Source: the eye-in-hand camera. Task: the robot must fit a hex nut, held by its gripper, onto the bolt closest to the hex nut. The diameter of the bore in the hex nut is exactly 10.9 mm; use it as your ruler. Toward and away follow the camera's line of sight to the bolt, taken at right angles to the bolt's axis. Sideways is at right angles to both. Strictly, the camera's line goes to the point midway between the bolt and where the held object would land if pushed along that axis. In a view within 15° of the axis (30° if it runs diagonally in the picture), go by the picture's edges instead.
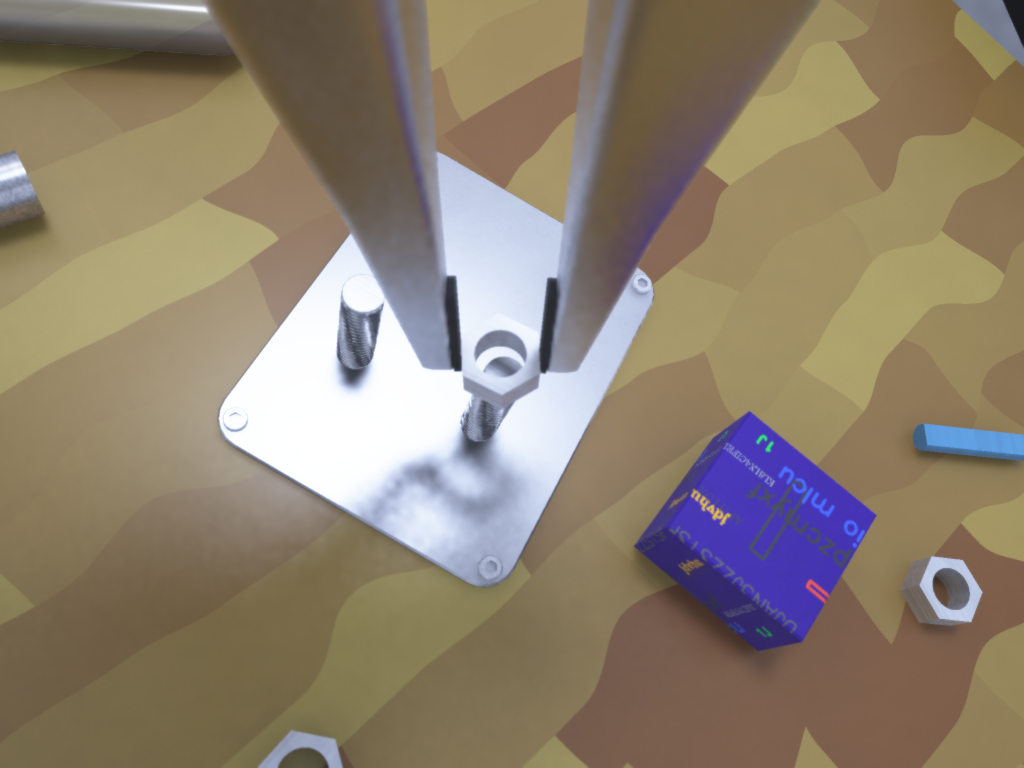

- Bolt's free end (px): (505, 375)
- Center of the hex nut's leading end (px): (500, 369)
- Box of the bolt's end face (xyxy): [484, 355, 526, 395]
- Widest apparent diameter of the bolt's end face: 43 px
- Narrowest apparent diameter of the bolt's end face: 39 px
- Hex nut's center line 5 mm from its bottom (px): (500, 360)
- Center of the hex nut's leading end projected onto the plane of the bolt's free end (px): (495, 378)
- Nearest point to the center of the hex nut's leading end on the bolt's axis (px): (510, 366)
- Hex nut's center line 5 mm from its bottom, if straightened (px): (505, 360)
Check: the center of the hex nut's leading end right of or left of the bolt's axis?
Left
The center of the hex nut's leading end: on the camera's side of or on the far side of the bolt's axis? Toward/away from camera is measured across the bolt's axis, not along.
Camera's side
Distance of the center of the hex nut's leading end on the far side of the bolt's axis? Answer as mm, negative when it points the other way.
-1.8
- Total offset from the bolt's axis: 2.4 mm
